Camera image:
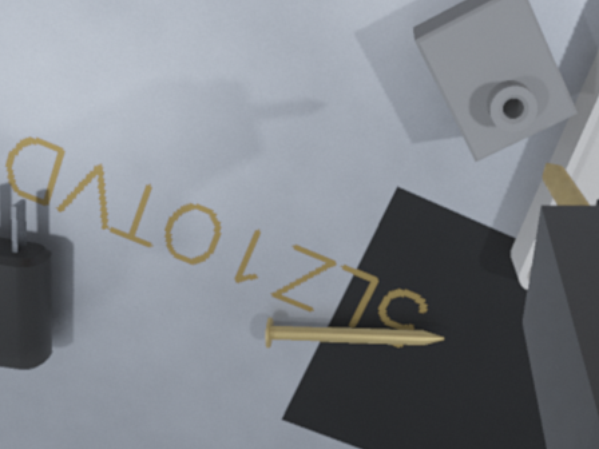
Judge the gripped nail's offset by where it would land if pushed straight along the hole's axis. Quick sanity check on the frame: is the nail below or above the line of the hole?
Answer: Below
